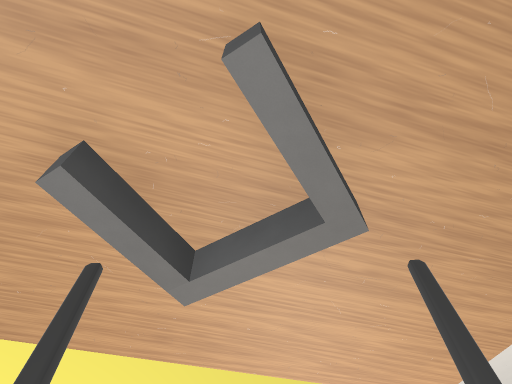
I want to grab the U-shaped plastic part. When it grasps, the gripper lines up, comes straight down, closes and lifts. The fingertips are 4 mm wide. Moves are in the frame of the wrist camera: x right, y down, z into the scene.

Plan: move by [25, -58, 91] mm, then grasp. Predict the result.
It swings in the fingers, since they grip too far from its center of mass.

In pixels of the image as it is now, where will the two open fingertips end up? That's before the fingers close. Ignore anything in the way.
[214, 135] and [380, 134]

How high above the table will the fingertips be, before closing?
19 mm

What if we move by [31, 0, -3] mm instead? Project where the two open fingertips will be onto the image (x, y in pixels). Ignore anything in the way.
[195, 267] and [510, 264]

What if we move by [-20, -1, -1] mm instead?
[37, 263] and [346, 260]

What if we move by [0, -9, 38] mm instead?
[141, 227] and [367, 225]

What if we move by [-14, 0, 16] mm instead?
[85, 256] and [352, 254]

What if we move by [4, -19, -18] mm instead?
[88, 212] and [454, 208]

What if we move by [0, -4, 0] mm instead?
[102, 255] and [408, 252]

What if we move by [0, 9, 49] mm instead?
[150, 262] and [360, 260]

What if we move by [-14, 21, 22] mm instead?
[91, 308] and [346, 305]
